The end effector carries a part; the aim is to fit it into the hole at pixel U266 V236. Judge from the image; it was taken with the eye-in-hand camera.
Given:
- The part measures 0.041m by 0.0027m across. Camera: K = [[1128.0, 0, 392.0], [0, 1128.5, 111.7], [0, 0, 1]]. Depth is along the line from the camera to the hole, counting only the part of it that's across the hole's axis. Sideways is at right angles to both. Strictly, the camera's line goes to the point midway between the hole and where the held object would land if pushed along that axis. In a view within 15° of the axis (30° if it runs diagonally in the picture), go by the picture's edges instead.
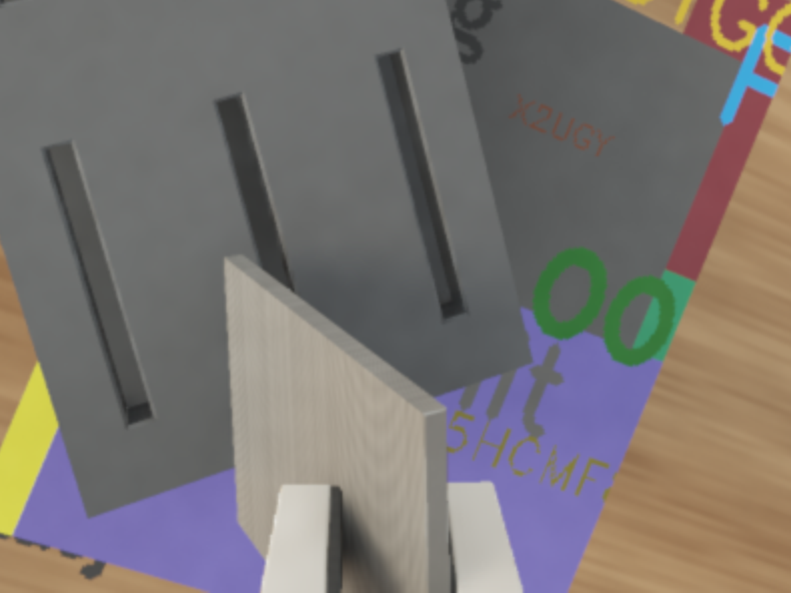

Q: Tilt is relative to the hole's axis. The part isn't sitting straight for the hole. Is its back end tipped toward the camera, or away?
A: Away
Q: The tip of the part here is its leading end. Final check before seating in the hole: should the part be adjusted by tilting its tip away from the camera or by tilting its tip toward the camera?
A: It should be adjusted by tilting its tip 8° away from the camera.
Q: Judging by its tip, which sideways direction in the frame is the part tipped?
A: Left
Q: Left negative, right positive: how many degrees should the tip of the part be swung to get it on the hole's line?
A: 10°
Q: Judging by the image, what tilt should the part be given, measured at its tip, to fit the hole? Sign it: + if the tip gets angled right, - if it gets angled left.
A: 10°
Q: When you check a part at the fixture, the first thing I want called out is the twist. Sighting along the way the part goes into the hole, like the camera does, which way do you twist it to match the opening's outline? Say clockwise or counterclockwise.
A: counterclockwise
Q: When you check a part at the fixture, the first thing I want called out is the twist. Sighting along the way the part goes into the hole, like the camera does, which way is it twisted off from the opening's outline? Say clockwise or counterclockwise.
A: clockwise
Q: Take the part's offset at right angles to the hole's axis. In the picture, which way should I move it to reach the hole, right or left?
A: right
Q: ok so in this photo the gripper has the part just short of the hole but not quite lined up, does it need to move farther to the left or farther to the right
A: farther to the right
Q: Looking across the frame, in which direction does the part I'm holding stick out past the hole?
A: To the left.
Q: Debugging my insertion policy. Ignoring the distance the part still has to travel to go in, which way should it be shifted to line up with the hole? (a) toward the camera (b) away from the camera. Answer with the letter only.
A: a
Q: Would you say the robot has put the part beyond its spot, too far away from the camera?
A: Yes
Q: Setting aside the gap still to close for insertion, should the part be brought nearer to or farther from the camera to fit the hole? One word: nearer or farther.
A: nearer
